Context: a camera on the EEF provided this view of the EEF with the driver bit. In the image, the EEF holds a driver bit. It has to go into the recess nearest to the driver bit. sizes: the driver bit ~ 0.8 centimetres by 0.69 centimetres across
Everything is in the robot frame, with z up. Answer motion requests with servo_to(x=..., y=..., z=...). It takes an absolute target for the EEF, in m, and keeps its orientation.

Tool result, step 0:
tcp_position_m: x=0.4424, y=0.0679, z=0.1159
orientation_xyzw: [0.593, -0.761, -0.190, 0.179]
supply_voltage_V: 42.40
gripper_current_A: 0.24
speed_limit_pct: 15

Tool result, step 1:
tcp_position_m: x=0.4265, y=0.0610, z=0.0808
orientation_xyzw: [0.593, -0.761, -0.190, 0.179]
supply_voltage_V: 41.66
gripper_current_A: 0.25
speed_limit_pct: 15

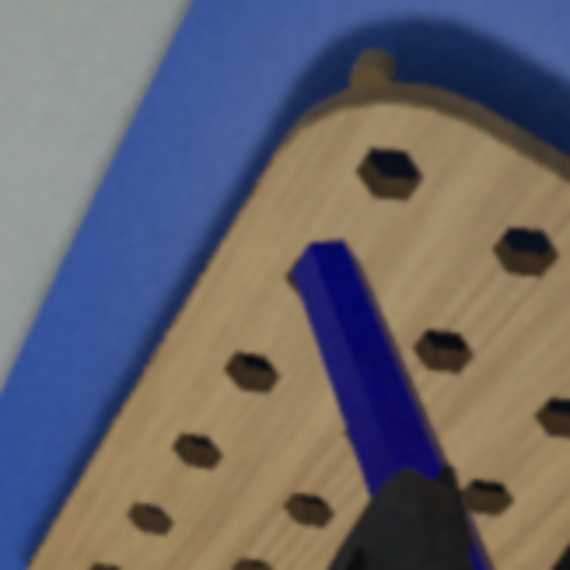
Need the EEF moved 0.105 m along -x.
servo_to(x=0.3215, y=0.0610, z=0.0808)
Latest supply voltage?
41.66 V
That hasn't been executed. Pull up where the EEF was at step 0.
x=0.4424, y=0.0679, z=0.1159
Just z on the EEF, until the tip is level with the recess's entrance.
servo_to(x=0.4265, y=0.0610, z=0.0591)
